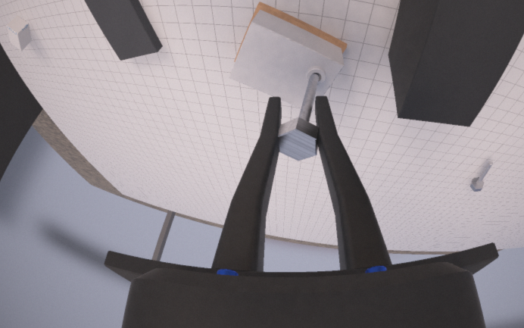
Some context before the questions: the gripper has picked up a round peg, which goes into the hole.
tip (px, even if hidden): (314, 77)
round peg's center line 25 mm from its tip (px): (308, 101)
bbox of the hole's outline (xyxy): [310, 72, 321, 82]
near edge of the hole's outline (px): (316, 72)
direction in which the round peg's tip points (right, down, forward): [0.17, -0.65, 0.74]
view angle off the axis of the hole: 31°
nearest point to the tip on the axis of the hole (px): (315, 79)
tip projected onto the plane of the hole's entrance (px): (314, 75)
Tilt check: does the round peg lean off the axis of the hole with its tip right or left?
right
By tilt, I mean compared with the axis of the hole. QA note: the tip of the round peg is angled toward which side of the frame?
Right
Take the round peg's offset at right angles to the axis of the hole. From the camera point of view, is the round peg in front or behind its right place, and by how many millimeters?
In front, 1.3 mm
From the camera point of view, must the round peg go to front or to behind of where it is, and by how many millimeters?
To behind, 1.3 mm
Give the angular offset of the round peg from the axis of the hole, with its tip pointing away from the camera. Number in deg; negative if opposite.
1
